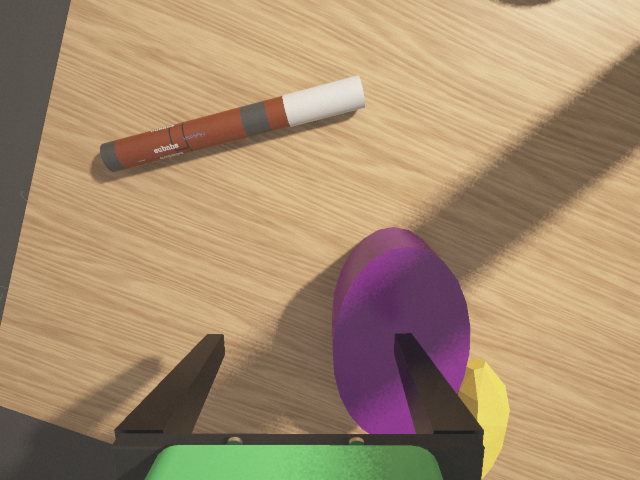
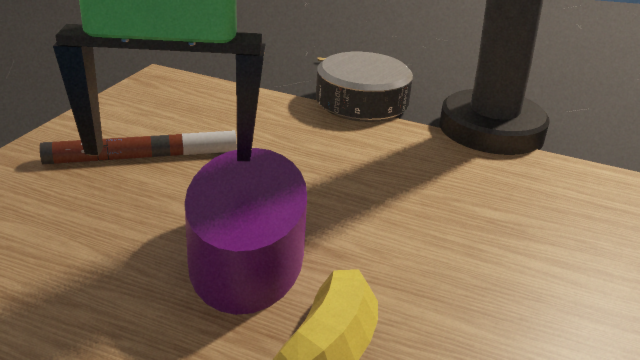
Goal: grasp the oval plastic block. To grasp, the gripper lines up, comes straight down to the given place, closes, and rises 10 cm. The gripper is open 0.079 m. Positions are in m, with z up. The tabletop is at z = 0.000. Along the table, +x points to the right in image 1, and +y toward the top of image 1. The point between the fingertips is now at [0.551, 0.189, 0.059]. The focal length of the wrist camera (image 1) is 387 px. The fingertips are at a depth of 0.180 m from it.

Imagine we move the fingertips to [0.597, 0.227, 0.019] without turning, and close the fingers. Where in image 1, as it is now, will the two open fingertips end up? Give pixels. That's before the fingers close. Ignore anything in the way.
[323, 243] and [471, 241]

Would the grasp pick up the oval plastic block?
No.
